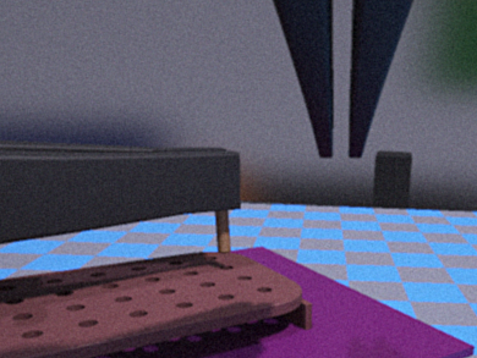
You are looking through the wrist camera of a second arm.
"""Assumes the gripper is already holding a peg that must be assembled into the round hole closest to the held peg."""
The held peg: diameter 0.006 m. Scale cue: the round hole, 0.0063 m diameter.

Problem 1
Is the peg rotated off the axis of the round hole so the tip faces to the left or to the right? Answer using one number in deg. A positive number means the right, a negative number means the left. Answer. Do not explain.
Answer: 3

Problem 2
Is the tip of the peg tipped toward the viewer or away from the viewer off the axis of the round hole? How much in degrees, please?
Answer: Toward, 7°

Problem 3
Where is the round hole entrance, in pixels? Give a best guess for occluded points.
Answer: [226, 267]

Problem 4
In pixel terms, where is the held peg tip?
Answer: [224, 252]

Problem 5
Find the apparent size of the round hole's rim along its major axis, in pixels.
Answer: 14 px

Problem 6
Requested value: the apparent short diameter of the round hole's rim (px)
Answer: 4 px

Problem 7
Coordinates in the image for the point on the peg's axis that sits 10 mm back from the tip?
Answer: [222, 230]

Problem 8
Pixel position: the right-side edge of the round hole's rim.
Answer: [233, 267]

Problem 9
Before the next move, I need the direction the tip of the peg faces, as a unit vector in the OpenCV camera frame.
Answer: [0.03, 0.97, 0.23]

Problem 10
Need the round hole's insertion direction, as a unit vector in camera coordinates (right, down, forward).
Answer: [-0.04, 0.94, 0.33]

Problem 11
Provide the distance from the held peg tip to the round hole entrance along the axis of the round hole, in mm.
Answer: 7.1 mm

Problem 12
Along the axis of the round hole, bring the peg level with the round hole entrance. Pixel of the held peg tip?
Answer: [224, 267]

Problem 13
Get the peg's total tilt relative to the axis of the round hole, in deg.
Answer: 7°
